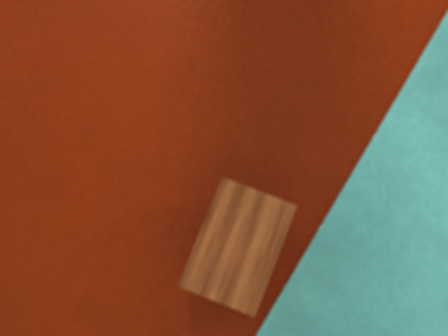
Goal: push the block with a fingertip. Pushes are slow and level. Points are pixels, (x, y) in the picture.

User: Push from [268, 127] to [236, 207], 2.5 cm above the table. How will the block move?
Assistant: It slides, and turns counterclockwise by about 5° (seen from above).
